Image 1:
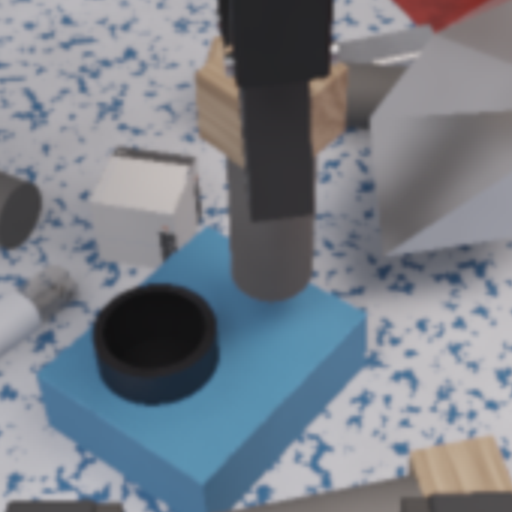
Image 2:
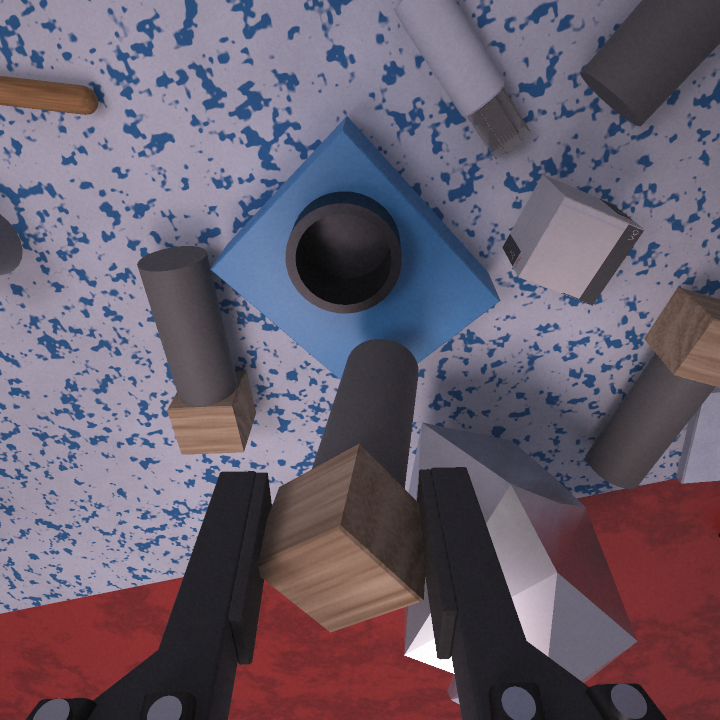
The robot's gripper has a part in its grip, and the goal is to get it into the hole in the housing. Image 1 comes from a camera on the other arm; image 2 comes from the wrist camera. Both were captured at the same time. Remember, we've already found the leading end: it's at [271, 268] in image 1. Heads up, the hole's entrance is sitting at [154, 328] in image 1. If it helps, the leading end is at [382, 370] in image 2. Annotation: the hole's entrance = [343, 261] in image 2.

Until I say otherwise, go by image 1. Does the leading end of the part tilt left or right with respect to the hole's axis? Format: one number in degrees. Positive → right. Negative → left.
-1
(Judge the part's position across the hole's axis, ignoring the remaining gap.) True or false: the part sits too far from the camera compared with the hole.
True
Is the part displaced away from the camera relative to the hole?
Yes
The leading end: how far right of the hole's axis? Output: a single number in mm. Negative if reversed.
32.0
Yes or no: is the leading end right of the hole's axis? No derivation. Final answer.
Yes
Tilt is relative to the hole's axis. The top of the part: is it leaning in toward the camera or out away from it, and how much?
In toward the camera, 7 degrees
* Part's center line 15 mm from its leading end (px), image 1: [271, 232]
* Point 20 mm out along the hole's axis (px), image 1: [146, 275]
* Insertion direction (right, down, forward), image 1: [0.02, 0.70, 0.71]
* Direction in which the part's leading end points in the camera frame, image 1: [-0.02, 0.61, 0.79]
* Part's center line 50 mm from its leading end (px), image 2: [354, 493]
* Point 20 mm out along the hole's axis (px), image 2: [338, 292]
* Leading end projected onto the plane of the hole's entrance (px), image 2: [382, 360]
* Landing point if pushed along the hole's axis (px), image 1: [272, 281]
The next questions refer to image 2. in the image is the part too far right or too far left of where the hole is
too far right
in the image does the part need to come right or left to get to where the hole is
left
